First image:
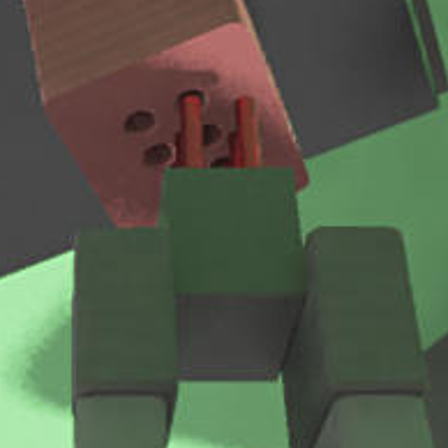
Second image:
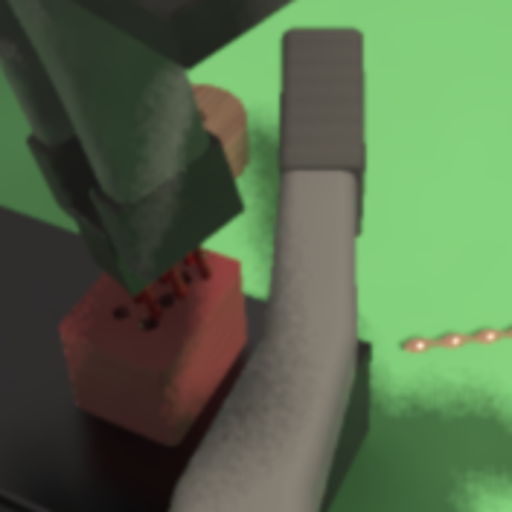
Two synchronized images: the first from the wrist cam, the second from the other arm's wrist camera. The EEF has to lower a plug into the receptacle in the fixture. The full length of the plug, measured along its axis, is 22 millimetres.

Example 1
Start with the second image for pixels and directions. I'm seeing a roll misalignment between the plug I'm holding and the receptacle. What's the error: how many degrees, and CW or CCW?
23° CW

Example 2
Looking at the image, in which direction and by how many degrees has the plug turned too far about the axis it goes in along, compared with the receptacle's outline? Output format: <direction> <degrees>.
clockwise 23

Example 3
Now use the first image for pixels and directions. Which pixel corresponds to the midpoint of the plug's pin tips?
[211, 135]

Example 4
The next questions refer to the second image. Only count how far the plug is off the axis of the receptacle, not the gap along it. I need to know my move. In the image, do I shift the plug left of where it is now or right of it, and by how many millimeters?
Left of it, 3.4 mm

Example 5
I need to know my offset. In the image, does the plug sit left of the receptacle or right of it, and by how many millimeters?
Right of it, 3.4 mm

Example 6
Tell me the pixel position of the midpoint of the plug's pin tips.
[173, 287]

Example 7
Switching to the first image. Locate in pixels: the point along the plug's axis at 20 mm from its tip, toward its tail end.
[226, 319]

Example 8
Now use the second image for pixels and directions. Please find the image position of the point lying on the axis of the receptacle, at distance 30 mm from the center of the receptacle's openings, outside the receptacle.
[133, 155]

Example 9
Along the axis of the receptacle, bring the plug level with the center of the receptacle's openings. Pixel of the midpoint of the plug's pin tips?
[174, 294]

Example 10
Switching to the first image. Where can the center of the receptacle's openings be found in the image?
[183, 146]

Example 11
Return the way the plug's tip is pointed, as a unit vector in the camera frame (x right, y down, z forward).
[-0.01, -0.85, 0.52]

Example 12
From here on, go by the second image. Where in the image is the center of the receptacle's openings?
[153, 294]

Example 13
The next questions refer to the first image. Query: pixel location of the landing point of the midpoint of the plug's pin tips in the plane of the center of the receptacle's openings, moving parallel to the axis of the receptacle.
[208, 125]

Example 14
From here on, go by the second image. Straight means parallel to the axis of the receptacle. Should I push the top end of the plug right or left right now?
Right

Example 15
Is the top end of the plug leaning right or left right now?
Left

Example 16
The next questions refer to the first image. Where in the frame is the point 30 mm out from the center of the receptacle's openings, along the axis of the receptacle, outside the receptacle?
[255, 399]

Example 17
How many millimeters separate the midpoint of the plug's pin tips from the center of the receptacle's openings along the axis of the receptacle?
1.5 mm

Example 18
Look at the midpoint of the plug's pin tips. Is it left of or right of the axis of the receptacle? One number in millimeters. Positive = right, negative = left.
2.8

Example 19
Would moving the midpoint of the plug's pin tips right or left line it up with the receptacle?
left
